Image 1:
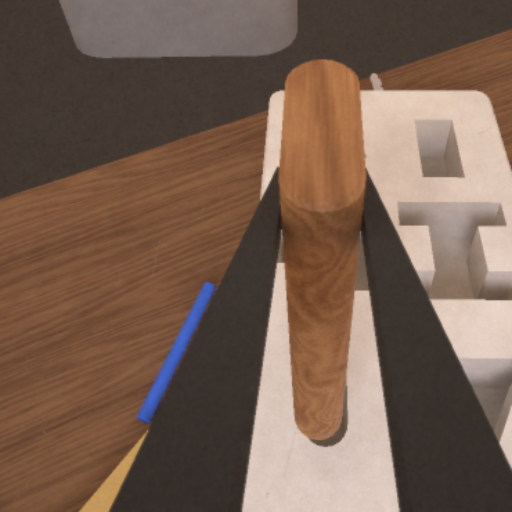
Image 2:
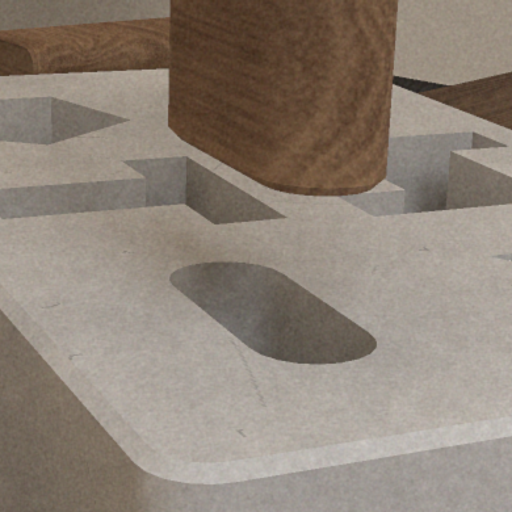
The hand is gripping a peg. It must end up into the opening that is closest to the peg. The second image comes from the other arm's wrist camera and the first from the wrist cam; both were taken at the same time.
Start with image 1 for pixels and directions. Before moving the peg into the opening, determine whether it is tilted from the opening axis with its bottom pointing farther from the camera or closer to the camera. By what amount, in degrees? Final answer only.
1° closer
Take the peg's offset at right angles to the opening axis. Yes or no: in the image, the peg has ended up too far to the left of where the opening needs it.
Yes
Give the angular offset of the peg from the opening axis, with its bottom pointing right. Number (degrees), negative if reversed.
0
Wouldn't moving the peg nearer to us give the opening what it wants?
No
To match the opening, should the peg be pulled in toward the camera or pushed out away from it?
Pushed out
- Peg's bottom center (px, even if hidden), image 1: [318, 375]
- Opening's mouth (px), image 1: [325, 384]
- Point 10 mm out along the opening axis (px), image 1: [325, 374]
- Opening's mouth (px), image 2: [267, 308]
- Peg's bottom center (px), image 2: [270, 158]
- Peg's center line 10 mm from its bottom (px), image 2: [274, 73]
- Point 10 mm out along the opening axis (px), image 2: [270, 232]
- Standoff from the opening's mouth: 21 mm
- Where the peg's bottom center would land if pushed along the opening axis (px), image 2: [264, 321]
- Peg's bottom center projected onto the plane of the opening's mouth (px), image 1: [318, 397]
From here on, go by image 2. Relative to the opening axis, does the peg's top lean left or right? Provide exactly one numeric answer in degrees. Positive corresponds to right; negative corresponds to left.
0
